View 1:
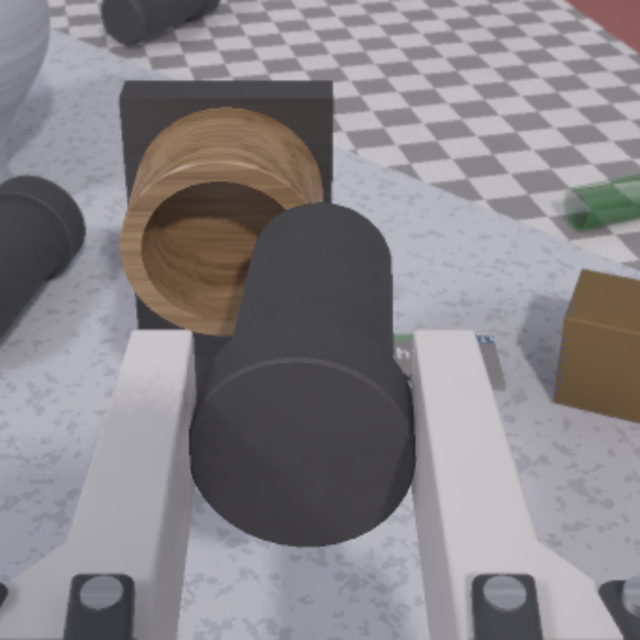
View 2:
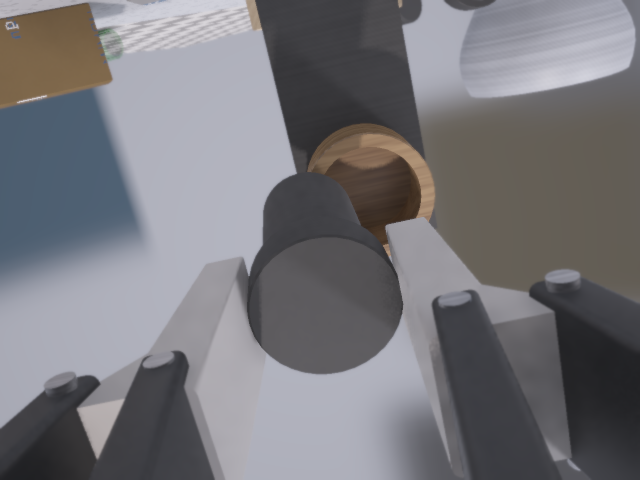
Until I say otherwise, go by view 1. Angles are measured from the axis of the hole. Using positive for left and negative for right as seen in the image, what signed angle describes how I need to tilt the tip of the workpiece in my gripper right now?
4°
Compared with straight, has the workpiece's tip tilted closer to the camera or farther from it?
Farther from the camera.
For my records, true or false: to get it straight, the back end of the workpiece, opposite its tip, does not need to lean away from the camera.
False
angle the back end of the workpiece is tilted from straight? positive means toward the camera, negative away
+5°
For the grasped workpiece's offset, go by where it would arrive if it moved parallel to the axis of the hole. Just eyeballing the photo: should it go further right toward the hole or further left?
It should go further left.
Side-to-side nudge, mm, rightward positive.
-19.7 mm
